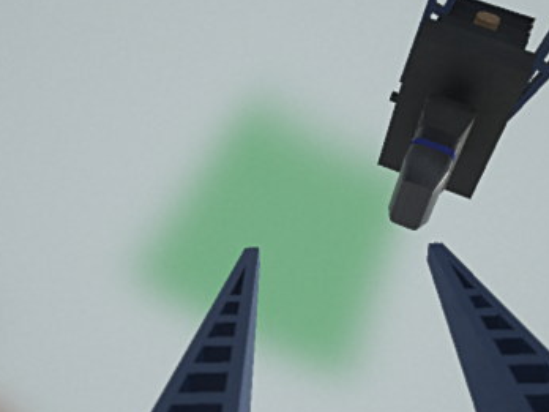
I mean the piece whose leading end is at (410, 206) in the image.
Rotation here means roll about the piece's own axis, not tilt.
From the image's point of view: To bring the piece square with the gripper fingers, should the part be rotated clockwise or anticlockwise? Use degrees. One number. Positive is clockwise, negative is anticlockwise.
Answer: 10.5

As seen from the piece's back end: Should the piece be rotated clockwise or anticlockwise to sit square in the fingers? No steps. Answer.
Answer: Anticlockwise

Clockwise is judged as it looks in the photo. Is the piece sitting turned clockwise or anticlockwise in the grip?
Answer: Anticlockwise

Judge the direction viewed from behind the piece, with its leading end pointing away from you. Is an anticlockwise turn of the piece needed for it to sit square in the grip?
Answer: Yes
